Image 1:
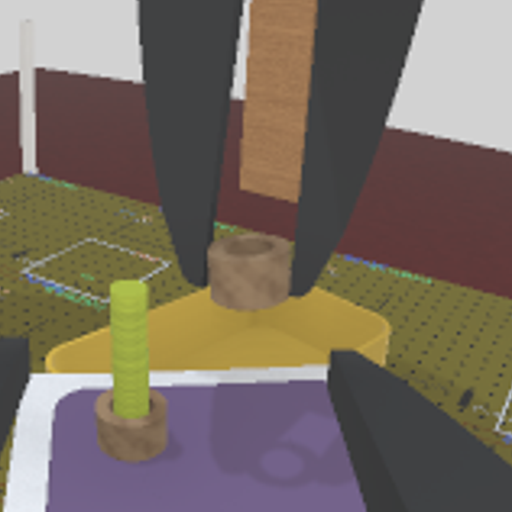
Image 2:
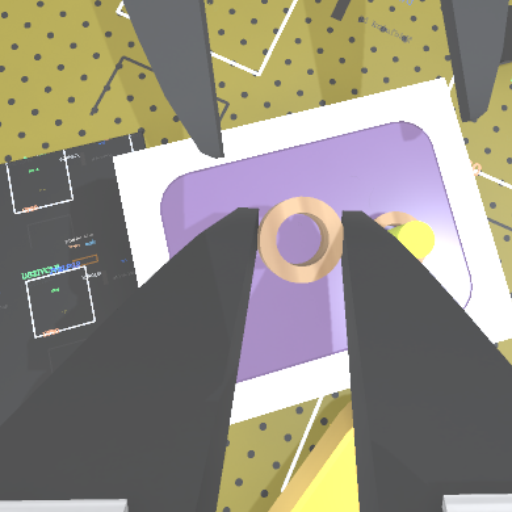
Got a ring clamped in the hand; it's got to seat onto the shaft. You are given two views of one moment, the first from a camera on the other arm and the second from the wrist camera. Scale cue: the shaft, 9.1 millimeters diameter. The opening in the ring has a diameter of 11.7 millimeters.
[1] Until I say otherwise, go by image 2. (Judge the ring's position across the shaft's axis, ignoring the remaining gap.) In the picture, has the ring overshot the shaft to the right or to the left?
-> It has overshot to the left.
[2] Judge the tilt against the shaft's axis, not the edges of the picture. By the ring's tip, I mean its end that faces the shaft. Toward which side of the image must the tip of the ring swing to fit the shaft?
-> Right
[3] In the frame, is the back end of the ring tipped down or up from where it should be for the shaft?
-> down
